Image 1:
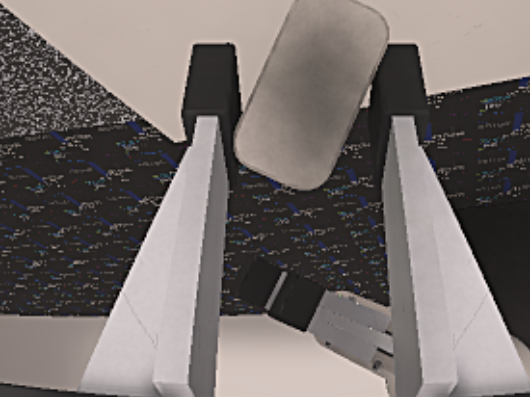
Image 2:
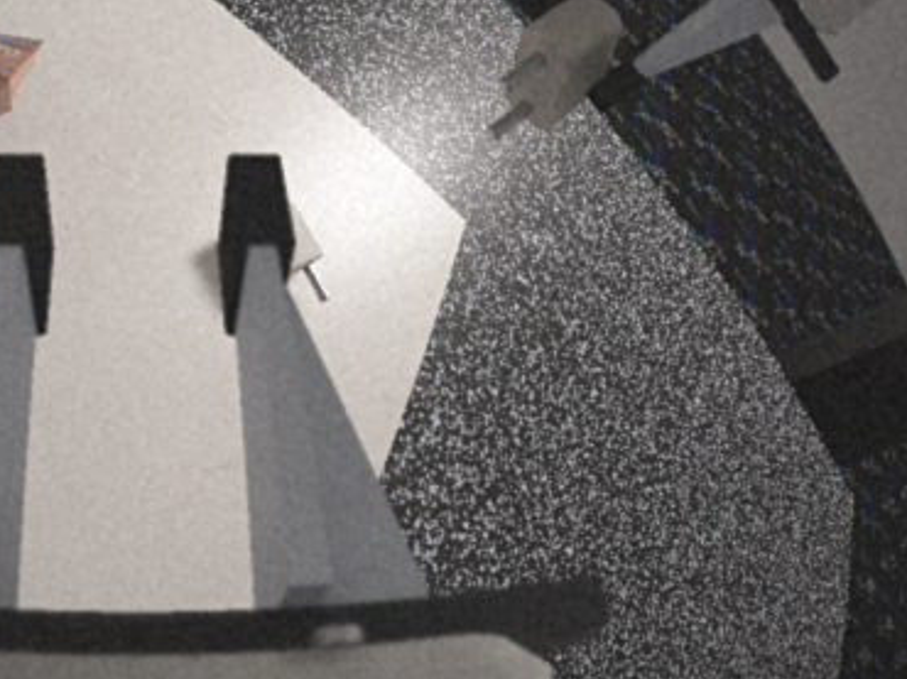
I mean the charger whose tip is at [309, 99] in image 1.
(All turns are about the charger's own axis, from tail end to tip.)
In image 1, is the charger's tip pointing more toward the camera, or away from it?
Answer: Away

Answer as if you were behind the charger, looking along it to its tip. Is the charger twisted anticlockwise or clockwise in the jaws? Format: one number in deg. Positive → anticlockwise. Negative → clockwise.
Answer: -24
